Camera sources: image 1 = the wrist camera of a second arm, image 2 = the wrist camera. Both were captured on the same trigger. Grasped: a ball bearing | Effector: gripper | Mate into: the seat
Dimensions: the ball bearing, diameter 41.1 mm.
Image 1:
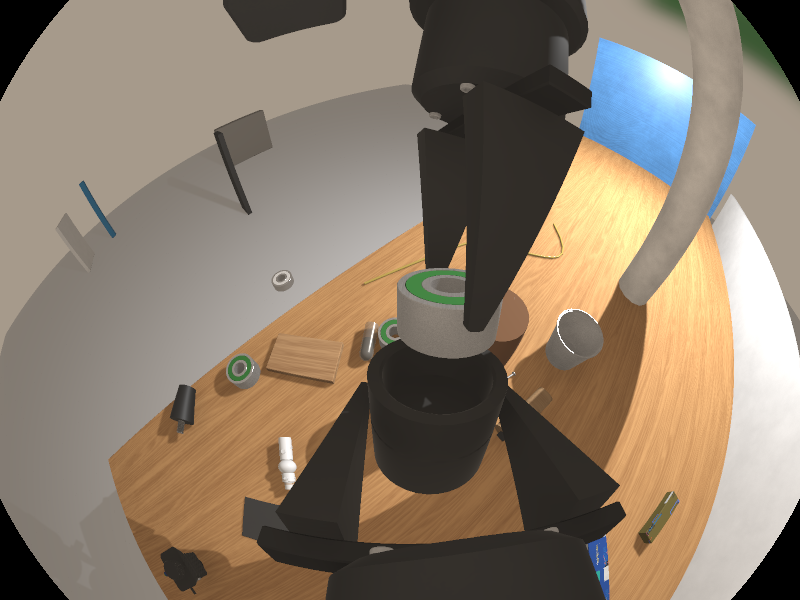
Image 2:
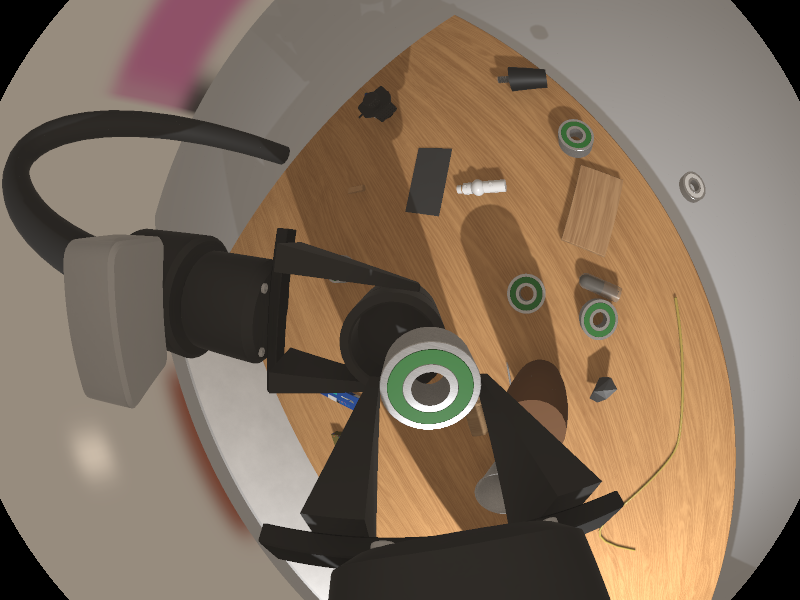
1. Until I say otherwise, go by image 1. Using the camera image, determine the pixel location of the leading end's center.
(446, 328)
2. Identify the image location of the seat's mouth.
(438, 370)
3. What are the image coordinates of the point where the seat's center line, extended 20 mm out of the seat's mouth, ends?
(442, 323)
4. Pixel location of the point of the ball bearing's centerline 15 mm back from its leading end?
(449, 295)
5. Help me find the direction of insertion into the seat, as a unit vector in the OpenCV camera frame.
[-0.01, 0.91, 0.42]
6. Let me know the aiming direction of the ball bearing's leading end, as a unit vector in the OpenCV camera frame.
[0.00, 0.91, 0.42]
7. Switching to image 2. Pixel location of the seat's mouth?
(392, 346)
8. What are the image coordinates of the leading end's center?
(428, 369)
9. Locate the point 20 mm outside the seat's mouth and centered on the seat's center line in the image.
(389, 363)
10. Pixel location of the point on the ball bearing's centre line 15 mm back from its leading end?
(430, 384)
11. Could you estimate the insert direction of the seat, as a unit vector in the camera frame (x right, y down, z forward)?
[0.04, -0.19, 0.98]
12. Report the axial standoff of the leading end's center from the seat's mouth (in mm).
7.6 mm
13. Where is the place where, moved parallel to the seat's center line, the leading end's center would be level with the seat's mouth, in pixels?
(427, 362)
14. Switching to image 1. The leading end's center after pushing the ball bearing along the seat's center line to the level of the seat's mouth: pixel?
(445, 343)
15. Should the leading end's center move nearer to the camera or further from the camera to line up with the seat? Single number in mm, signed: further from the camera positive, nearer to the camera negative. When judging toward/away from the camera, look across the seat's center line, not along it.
-18.8
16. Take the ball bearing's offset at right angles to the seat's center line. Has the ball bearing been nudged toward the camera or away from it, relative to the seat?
Away from it
